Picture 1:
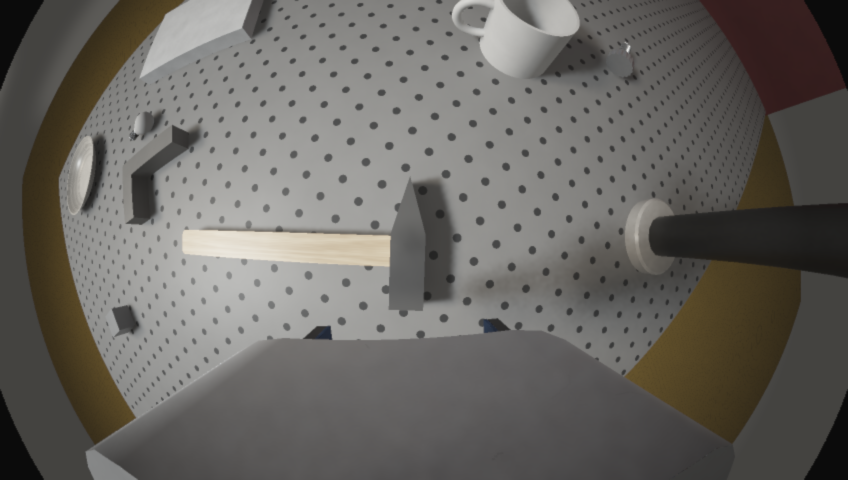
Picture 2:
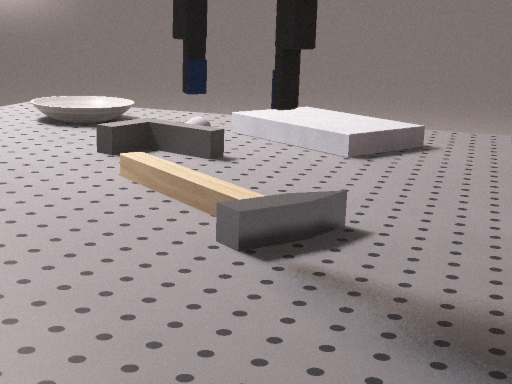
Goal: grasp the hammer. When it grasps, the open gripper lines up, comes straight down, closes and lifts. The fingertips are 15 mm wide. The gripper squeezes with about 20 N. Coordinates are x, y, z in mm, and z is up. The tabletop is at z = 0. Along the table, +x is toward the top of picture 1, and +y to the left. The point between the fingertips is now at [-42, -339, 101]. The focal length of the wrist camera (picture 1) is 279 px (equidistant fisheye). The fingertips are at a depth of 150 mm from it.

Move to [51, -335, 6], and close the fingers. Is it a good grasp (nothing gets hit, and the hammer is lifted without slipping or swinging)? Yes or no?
No

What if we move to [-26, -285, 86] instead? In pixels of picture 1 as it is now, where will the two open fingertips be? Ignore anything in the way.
[262, 301] and [390, 300]

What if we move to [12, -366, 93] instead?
[379, 243] and [525, 236]
